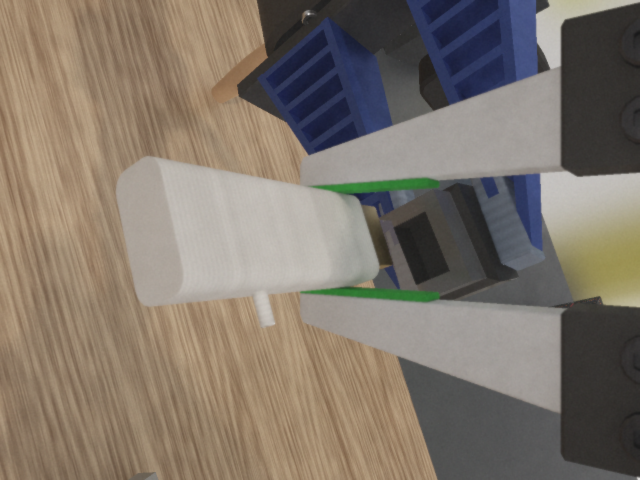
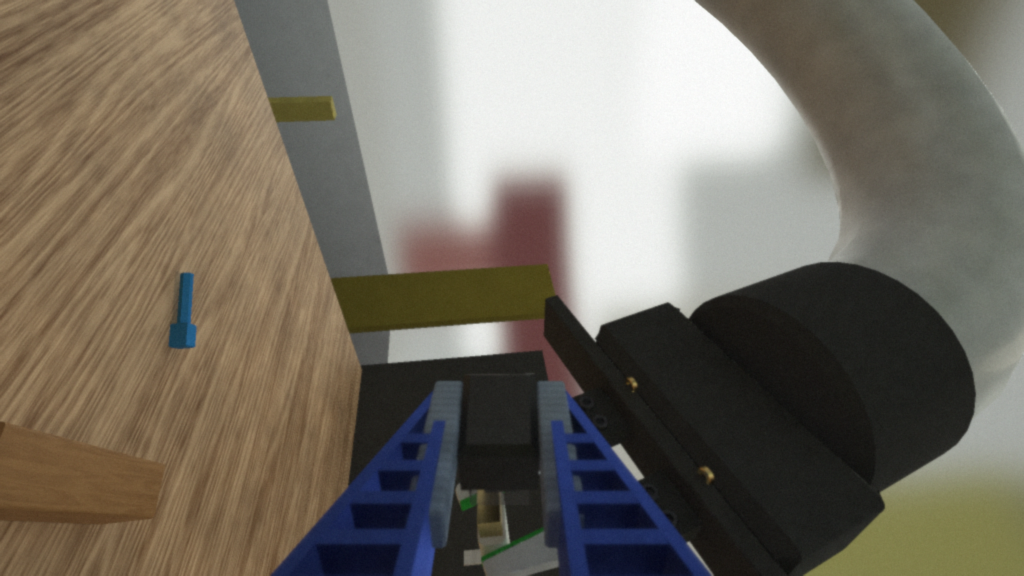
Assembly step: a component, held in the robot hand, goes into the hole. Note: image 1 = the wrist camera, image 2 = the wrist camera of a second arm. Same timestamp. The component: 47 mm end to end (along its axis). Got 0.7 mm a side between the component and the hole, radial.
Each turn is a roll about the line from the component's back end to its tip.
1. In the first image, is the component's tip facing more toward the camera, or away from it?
Away
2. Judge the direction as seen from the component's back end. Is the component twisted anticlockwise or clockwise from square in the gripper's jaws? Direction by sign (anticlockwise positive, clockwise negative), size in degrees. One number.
+20
